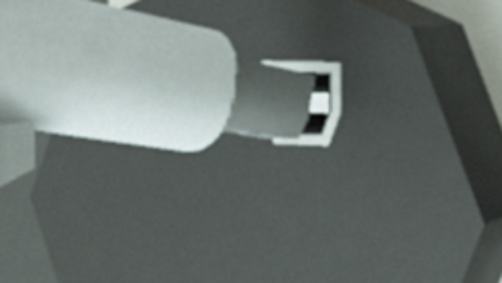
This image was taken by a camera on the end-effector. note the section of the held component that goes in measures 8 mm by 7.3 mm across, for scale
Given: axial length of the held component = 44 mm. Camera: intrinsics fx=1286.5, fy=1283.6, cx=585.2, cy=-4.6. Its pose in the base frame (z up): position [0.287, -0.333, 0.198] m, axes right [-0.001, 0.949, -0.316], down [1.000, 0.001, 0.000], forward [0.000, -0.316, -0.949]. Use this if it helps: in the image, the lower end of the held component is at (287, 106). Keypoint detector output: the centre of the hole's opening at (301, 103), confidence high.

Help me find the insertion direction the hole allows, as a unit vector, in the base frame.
[0.00, 0.00, -1.00]
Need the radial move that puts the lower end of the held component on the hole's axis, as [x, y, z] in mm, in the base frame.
[0.2, -2.5, 0.0]
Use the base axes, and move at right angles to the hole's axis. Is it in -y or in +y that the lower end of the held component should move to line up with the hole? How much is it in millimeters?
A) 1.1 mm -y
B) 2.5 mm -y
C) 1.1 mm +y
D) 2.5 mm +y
B
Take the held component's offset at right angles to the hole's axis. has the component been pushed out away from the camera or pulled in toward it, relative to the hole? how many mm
pulled in toward the camera, 2.5 mm
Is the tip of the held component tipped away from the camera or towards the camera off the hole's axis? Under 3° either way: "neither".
Towards
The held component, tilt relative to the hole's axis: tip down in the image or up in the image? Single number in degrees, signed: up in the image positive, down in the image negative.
-15
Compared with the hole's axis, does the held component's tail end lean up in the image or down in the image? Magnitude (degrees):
15° up
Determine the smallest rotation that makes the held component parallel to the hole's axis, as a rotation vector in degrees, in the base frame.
[-17, 12, 0]
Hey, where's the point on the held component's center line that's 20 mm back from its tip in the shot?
(136, 78)
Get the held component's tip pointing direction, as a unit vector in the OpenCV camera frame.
[0.58, 0.21, 0.79]
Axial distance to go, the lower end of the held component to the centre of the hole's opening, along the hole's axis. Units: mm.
7.1 mm
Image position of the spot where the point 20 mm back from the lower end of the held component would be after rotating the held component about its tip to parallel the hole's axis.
(177, 123)
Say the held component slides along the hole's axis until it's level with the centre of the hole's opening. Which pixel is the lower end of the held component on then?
(320, 101)
